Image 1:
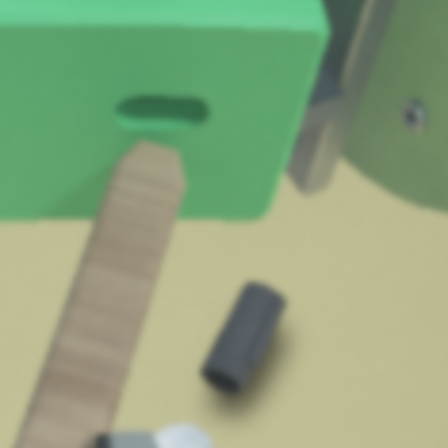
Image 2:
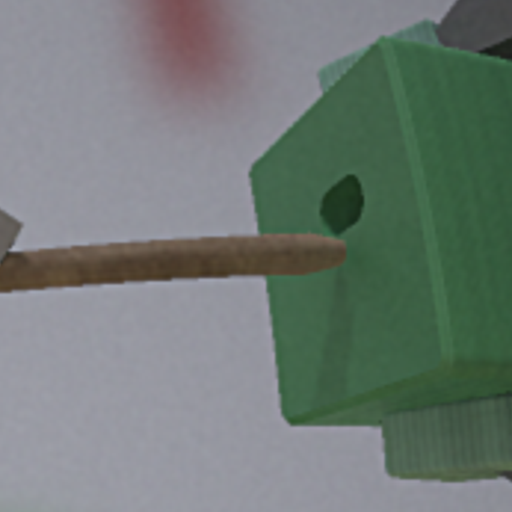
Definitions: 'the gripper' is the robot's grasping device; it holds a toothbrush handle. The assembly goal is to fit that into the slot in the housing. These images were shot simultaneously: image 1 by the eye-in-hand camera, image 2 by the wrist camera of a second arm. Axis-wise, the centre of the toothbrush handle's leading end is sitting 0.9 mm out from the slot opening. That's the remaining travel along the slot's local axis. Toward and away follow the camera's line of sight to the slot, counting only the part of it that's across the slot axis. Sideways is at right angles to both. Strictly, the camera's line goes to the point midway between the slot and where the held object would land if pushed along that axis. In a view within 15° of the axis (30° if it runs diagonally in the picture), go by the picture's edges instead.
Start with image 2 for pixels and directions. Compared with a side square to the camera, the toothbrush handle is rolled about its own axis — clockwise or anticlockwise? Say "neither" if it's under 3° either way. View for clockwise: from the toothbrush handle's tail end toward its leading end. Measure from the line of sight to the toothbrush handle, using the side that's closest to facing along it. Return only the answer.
Anticlockwise
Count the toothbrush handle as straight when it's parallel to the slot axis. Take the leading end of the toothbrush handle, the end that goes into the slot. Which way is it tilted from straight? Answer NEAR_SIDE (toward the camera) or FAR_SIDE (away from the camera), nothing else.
NEAR_SIDE
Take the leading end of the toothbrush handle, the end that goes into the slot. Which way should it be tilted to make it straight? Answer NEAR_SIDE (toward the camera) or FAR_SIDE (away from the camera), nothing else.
FAR_SIDE
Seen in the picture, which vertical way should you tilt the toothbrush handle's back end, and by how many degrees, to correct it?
Up, 5°
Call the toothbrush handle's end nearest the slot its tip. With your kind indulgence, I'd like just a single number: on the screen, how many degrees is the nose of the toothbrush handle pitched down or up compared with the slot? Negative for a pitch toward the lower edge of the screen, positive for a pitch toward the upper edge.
+5°
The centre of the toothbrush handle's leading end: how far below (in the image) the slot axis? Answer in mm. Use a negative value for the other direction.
5
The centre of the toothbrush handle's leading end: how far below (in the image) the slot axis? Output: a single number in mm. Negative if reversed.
5
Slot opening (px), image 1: (162, 112)
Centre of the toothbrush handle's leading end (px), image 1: (157, 150)
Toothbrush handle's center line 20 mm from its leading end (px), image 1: (110, 294)
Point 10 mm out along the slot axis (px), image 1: (170, 185)
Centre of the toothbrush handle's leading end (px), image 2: (342, 253)
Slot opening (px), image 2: (341, 206)
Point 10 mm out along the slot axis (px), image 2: (262, 200)
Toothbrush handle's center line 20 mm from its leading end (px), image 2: (167, 260)
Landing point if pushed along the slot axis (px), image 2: (349, 254)
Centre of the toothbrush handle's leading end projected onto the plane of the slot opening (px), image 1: (157, 144)
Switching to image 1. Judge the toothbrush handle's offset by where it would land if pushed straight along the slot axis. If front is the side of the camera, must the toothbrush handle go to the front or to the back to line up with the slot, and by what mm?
To the front, 5 mm.
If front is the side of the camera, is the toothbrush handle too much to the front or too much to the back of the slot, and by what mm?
Too much to the back, 5 mm.
